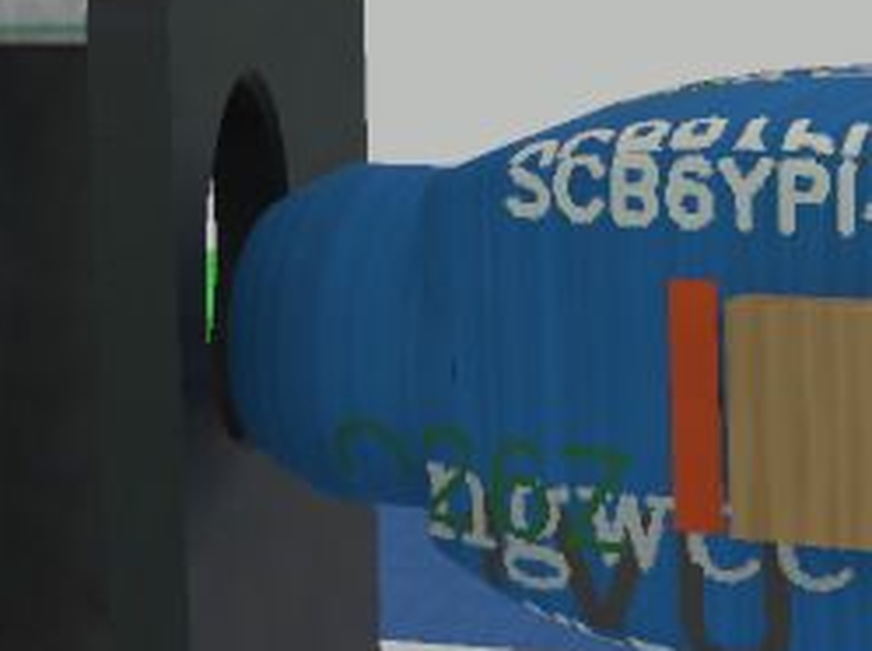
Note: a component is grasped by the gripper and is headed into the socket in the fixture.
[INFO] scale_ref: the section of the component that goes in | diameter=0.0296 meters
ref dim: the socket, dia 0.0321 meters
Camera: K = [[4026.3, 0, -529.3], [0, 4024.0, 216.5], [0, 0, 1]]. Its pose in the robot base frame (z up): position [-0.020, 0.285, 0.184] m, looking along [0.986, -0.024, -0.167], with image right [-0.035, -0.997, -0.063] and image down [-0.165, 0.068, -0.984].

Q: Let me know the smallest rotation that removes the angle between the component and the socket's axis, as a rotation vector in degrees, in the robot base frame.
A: [1, 0, 14]

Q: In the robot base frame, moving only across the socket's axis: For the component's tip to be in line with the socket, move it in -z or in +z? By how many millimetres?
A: +z, 6 mm

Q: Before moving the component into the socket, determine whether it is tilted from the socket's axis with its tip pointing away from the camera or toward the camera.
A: away

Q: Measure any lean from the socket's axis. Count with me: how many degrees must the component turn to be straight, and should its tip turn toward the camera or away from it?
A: 14 degrees, toward the camera.

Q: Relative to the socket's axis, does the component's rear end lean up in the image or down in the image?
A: down

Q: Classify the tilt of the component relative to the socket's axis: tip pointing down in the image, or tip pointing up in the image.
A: up

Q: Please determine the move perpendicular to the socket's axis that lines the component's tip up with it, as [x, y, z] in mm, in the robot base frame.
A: [1.1, -0.5, 5.7]

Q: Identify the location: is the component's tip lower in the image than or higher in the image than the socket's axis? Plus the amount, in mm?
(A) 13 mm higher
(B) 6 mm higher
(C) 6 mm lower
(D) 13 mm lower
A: C

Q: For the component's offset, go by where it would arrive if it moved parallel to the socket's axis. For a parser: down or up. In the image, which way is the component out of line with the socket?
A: down
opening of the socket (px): [250, 261]
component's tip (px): [287, 327]
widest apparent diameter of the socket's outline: 361 px
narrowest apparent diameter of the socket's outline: 80 px
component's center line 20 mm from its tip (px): [502, 341]
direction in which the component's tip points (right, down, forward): [-0.79, -0.04, 0.61]
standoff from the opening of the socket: 3 mm
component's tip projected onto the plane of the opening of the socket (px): [249, 327]
